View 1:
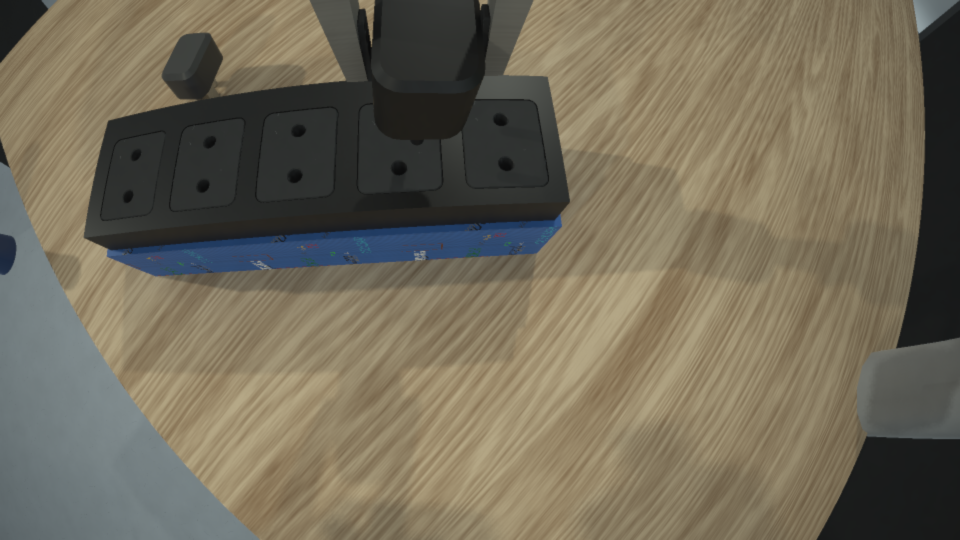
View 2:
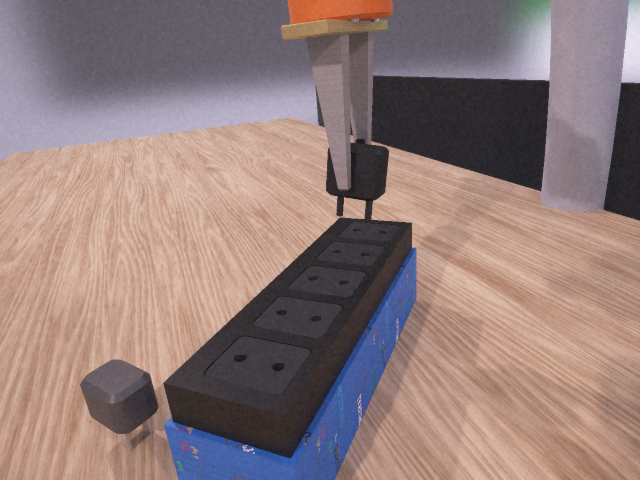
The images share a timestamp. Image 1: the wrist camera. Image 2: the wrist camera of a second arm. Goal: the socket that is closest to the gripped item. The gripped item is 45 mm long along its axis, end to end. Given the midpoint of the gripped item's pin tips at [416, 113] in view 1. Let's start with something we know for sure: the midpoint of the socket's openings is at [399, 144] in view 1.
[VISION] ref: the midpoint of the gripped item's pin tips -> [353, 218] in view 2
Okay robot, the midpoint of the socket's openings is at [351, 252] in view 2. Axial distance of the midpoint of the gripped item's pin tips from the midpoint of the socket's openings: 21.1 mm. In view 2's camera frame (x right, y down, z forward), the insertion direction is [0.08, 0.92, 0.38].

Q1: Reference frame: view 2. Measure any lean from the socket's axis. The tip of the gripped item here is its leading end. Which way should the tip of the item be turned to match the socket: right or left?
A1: Right
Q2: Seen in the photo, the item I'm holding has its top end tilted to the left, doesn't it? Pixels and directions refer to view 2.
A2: No
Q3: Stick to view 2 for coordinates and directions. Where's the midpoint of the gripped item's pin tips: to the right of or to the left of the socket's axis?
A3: Right
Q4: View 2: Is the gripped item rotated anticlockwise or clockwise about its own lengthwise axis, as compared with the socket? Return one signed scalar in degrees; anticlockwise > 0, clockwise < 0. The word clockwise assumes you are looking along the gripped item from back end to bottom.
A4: 0
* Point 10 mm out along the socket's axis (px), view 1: [397, 130]
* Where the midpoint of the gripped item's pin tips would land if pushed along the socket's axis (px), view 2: [355, 248]
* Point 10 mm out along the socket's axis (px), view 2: [350, 238]
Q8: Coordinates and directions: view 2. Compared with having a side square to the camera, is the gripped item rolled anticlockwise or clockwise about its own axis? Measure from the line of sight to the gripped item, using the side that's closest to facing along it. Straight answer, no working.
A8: Clockwise
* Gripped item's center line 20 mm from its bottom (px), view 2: [355, 187]
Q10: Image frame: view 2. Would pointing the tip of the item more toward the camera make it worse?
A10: Yes
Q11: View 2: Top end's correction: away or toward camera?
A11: toward
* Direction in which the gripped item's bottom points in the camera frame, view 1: [-0.19, 0.14, 0.97]
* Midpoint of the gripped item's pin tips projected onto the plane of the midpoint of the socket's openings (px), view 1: [417, 144]
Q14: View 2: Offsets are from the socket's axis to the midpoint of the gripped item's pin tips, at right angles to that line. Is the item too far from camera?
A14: Yes
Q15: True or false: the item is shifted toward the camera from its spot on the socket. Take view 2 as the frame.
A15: False
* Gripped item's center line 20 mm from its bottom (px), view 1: [420, 81]
